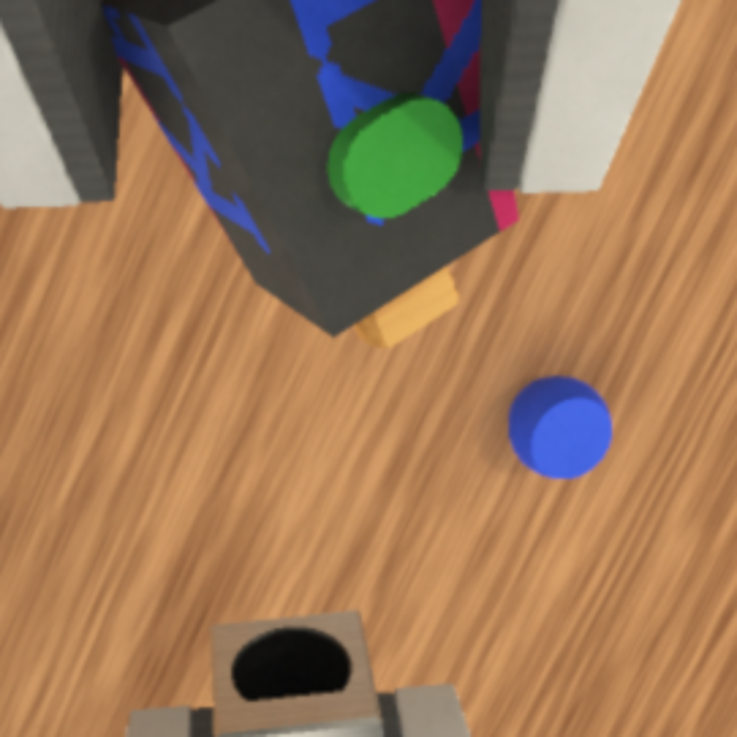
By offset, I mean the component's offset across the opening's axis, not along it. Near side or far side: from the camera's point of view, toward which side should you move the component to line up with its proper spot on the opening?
Near side
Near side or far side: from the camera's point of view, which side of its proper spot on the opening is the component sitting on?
Far side
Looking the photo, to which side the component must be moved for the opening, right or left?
Left
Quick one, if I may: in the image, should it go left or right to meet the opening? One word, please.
left
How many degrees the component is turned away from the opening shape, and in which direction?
23° counterclockwise
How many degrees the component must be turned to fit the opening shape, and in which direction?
23° clockwise
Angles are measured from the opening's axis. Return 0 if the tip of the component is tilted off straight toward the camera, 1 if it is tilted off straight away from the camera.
1
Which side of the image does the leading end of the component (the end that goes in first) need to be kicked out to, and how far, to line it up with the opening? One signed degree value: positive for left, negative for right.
18°
